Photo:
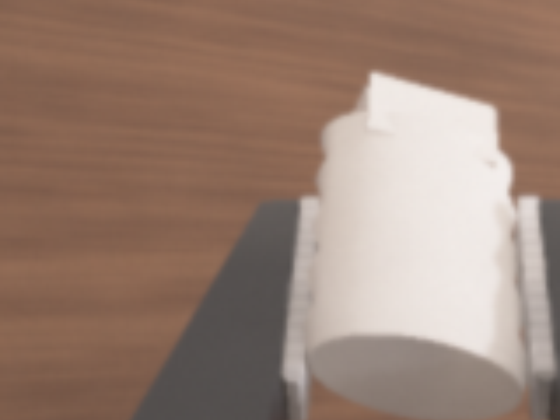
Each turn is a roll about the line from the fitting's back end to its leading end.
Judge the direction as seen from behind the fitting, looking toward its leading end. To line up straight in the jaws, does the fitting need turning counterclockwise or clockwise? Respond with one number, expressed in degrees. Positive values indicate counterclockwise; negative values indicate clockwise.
20.2
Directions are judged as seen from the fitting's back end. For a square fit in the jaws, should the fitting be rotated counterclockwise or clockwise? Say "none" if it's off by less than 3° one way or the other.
counterclockwise
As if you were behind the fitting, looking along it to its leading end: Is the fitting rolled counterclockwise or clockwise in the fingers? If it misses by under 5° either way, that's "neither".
clockwise
